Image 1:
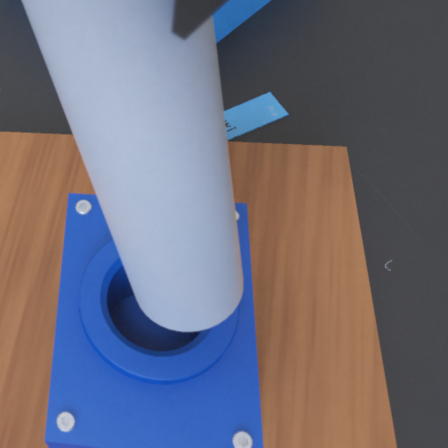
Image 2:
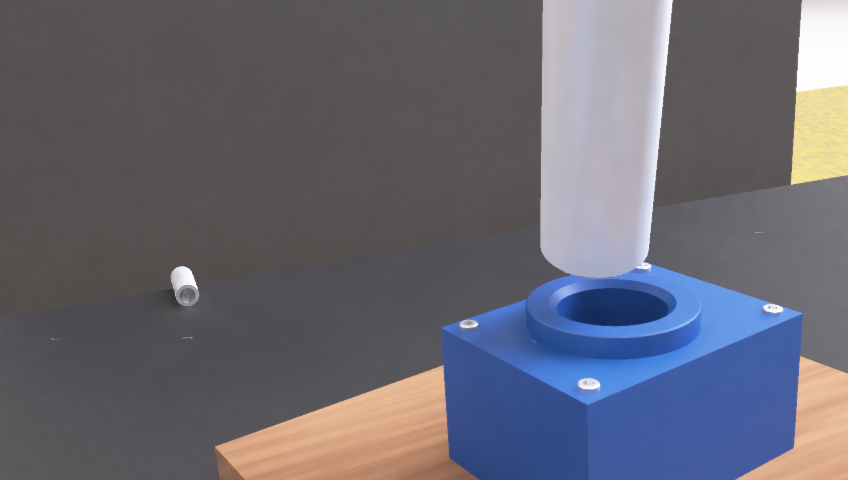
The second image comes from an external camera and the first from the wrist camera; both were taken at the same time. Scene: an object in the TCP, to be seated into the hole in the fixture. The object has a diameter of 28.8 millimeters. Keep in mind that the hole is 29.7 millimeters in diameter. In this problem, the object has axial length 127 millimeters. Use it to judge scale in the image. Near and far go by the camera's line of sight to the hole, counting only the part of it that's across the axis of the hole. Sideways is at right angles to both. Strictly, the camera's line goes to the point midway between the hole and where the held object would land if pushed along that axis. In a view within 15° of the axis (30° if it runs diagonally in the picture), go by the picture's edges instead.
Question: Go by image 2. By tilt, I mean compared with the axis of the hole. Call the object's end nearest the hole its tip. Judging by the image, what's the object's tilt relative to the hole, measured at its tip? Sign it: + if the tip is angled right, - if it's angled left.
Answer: -3°
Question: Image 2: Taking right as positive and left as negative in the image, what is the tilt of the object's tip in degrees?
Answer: -3°
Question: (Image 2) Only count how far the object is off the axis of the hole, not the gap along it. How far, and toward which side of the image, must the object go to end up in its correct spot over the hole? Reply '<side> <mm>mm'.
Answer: right 4.7mm
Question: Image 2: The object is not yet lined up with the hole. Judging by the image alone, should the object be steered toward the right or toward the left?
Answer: Toward the right
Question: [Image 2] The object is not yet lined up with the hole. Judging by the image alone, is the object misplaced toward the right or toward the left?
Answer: Toward the left
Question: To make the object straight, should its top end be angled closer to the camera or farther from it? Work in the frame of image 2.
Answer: It should be angled farther from the camera.
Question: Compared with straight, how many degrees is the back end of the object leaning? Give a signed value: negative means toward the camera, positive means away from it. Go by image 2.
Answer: -17°
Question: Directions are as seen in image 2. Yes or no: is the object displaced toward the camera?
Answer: No
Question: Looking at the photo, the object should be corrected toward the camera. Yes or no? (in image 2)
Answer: Yes
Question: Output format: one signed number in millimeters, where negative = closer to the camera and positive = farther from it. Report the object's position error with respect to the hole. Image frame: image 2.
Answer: 5.1
